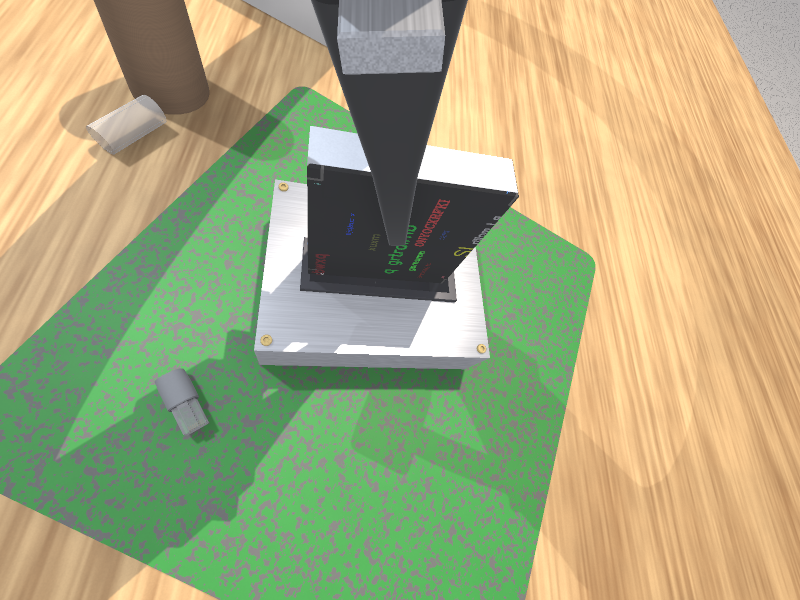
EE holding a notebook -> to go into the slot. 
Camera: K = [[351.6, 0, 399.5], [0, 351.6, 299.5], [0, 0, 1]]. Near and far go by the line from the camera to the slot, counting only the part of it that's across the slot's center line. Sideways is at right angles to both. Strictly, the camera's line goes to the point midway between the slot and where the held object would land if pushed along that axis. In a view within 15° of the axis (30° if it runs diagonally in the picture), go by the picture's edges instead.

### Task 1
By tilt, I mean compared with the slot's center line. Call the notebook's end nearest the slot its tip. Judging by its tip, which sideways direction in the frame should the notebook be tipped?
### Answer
Left
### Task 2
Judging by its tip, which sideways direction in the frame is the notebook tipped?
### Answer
Right
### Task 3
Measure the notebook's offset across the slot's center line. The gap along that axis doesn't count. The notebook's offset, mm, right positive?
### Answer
-3.7 mm
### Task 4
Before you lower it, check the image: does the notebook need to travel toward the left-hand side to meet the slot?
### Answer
No
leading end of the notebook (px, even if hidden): (378, 265)
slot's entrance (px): (382, 269)
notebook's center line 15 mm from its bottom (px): (382, 253)
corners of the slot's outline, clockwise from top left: (312, 244), (446, 259), (449, 292), (309, 281)
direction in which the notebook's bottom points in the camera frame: [-0.23, 0.35, 0.91]
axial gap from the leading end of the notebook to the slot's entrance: 4.3 mm
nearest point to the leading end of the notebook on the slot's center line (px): (384, 266)
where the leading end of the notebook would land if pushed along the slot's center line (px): (376, 268)
